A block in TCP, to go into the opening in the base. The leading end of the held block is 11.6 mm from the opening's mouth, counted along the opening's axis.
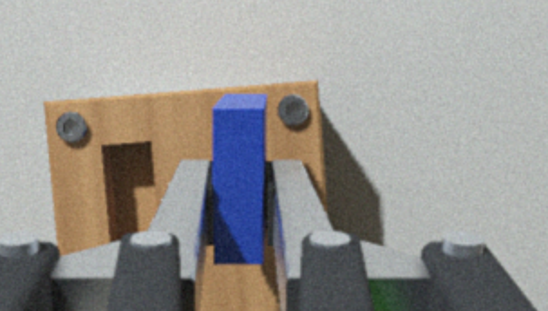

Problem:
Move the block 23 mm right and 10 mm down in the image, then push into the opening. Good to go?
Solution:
No. That move goes the wrong way. Swing the block's tail end 6.7° up in the image, pivoting on its leading end. Roll it 4.5° counterclockwise, as seen from its tail end. Shift the block 23 mm left and 10 mm down in the image. Then guide it straight in.

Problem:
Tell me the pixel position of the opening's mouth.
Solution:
(131, 208)

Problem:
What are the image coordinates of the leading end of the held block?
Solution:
(246, 159)

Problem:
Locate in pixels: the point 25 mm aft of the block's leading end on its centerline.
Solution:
(239, 182)

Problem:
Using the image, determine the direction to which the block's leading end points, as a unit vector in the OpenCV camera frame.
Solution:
[0.05, -0.19, 0.98]

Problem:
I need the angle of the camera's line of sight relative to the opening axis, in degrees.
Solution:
9.8°

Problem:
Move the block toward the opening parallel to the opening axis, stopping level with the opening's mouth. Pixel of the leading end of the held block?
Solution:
(246, 157)
